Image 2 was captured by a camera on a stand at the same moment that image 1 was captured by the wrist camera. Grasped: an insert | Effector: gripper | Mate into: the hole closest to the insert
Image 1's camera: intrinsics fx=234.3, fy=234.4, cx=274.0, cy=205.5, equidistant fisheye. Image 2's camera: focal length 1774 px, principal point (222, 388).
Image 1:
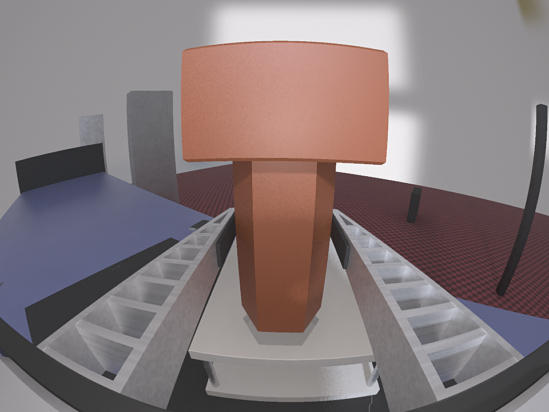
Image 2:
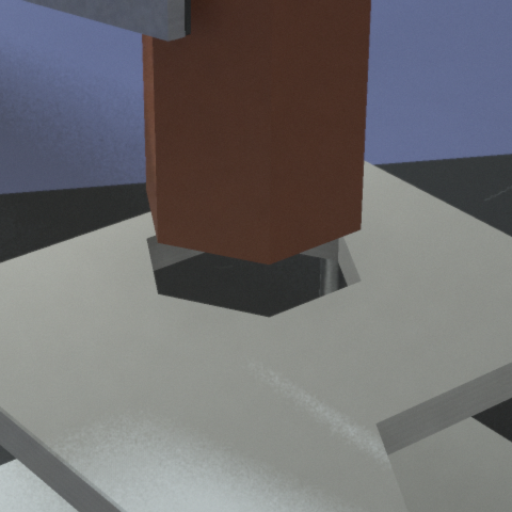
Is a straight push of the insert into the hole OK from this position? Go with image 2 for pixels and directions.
Yes. It's lined up and straight, so guide it straight in.
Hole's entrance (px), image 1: (281, 319)
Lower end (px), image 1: (281, 307)
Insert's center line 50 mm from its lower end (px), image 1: (283, 218)
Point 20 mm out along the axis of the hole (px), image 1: (281, 292)
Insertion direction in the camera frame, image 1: [0.00, 0.95, 0.31]
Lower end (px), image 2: (251, 209)
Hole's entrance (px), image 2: (251, 259)
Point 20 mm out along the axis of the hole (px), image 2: (252, 160)
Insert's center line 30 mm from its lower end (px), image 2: (252, 53)
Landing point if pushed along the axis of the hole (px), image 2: (250, 258)
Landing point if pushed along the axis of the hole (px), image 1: (281, 320)

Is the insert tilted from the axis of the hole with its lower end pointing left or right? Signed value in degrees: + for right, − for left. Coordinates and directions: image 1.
0
